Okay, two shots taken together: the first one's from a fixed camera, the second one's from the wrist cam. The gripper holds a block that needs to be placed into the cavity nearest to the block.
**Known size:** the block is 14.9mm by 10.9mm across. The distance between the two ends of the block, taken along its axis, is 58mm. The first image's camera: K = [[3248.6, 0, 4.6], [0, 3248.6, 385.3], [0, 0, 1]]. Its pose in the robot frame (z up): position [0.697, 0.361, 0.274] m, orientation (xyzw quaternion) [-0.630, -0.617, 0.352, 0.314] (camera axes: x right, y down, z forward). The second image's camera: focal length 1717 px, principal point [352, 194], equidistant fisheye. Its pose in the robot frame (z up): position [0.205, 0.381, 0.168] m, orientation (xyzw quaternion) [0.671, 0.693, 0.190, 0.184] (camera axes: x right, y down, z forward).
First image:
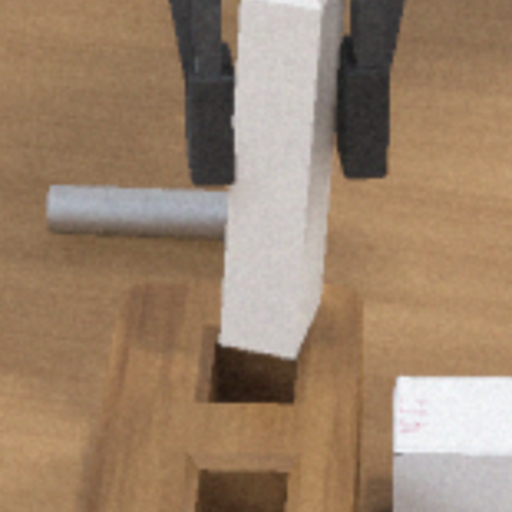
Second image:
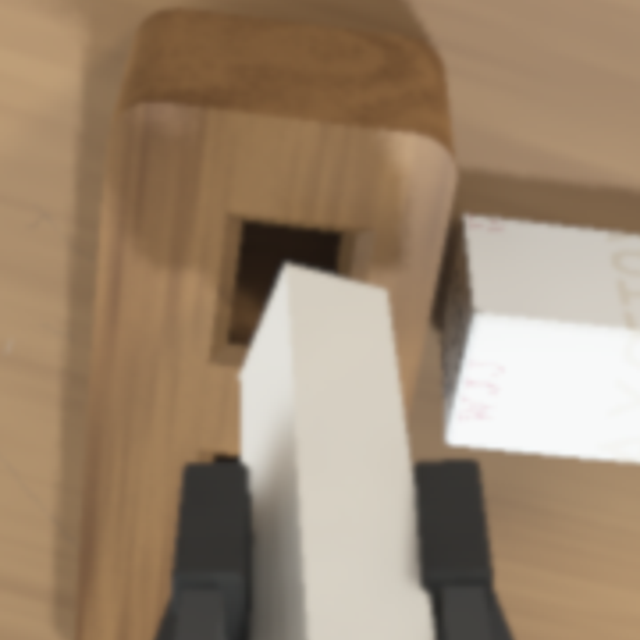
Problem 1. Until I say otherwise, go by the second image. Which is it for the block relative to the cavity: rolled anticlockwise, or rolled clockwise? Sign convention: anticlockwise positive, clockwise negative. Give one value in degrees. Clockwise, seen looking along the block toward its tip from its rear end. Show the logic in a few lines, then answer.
Across its tip, its midline runs from [271, 317] to [352, 337]
Matched to the cavity, that would run from [269, 324] to [354, 330]
So it's rolled about 12° clockwise
Final answer: -12
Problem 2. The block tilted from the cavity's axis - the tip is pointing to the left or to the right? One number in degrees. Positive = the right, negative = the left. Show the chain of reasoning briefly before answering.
Tip at [312, 327]
30 mm back along its center line: [327, 527]
If it were straight, that would be at [305, 518]
The difference has a component of 22.4 px to the right
At about 11.07 px/mm, that's 22.4 / 11.07 = 2.0 mm
Its rear end leans asin(2.0 / 30) = 4° that way, so its tip points to the left
Final answer: -4
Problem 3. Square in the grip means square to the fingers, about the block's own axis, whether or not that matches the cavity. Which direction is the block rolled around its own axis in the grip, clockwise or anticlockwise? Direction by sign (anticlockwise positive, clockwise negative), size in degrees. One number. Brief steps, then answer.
Across its tip, its midline runs from [271, 317] to [352, 337]
Square in the fingers, that would run from [269, 329] to [355, 325]
So it's rolled about 20° clockwise
Final answer: -20
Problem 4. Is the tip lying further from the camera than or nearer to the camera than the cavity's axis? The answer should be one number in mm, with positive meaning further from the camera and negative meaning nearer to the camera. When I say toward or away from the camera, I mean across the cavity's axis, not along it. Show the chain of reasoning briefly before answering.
The second image: tip at [312, 327], cavity at [290, 298]
The first image: tip at [270, 327], cavity at [253, 364]
Let g be the gap along the axis, d the offset away from the second image's camera, and s the offset to the right in the second image
s ≈ 2.5 mm
In the second image it looks 2.8 mm out along the axis: 0.56 g + 0.83 d - 0.01 s = 2.8
In the first image it looks 5.1 mm out along the axis: 0.83 g - 0.55 d + 0.01 s = 5.1
Solving: g = 5.8 mm, d = -0.5 mm
Final answer: -0.5
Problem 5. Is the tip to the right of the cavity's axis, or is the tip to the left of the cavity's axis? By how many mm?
2.5 mm right
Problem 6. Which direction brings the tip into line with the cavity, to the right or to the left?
left
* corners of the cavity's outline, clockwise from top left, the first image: [214, 332], [299, 334], [294, 397], [207, 395]
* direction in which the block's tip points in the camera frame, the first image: [-0.01, 0.81, 0.59]
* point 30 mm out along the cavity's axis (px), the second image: [280, 479]
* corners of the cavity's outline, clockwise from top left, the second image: [241, 227], [357, 241], [336, 366], [225, 353]
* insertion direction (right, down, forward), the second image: [0.00, -0.51, 0.86]
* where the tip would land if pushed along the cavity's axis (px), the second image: [313, 296]
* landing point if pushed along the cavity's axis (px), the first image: [270, 361]
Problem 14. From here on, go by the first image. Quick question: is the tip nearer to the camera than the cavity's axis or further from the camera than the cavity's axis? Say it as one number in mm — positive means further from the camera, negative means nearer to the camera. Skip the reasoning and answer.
0.5
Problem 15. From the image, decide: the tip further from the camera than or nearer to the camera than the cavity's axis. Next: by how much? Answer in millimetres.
0.5 mm further
